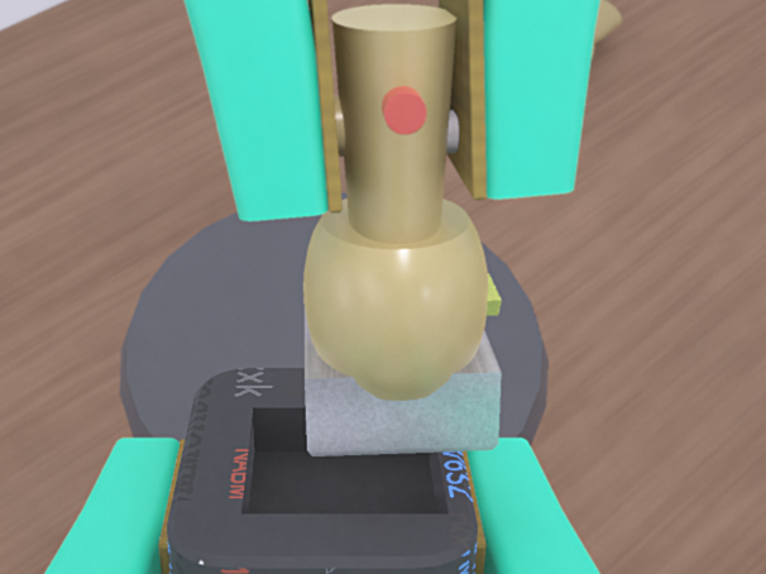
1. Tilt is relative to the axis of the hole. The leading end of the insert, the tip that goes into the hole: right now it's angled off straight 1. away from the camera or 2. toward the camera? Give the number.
2
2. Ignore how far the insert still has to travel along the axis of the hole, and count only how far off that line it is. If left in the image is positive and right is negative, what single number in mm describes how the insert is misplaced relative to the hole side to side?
-6.8 mm
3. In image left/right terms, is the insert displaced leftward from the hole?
No
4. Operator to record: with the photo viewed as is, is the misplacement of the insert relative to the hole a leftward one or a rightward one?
Rightward
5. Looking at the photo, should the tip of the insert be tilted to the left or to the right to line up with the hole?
To the left.
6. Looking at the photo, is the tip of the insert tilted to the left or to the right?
To the right.
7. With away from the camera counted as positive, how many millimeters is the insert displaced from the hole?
-2.7 mm
